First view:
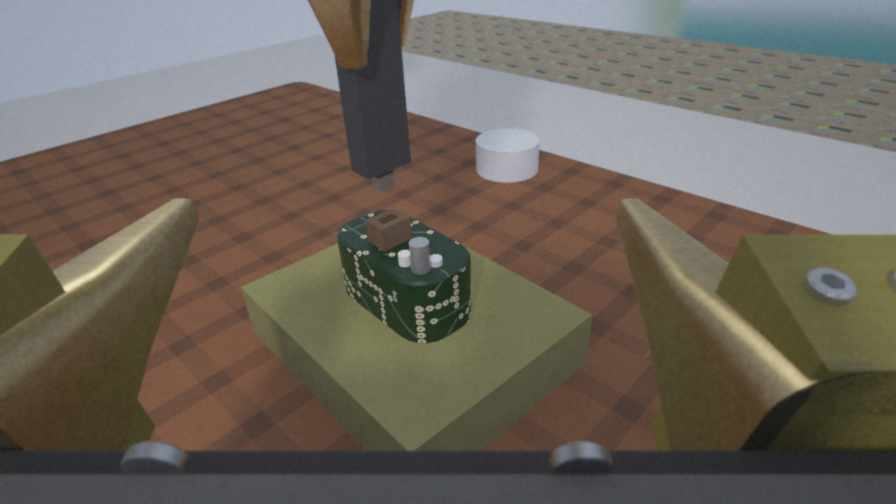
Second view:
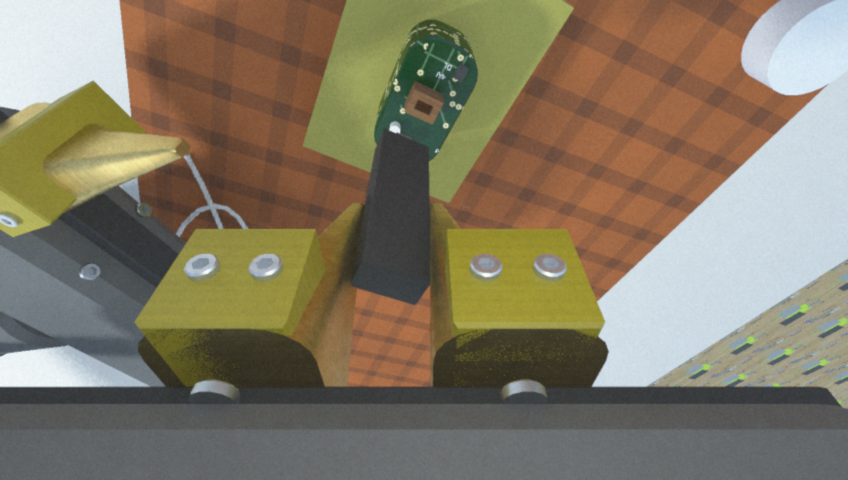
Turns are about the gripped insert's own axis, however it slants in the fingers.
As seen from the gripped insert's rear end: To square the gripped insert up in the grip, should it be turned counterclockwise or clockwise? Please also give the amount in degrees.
25.5 degrees counterclockwise
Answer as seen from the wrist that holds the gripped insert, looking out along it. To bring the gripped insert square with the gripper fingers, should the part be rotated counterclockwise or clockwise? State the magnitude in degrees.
25.5 degrees counterclockwise
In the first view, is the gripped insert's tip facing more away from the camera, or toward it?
Away
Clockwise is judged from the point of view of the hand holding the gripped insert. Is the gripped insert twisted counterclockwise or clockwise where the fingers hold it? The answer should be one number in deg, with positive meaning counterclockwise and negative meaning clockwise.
-25.5
